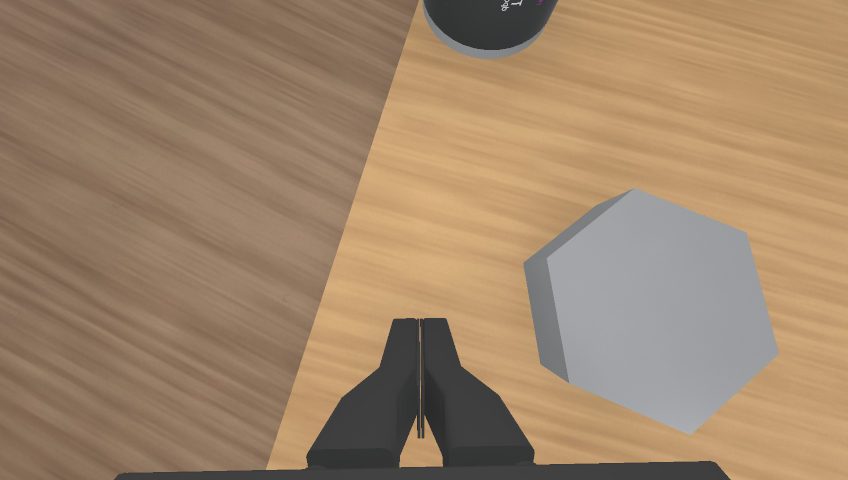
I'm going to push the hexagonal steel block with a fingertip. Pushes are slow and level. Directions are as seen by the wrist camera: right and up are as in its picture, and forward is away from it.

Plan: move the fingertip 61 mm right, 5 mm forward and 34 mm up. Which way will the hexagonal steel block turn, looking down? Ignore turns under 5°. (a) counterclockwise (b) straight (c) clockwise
c
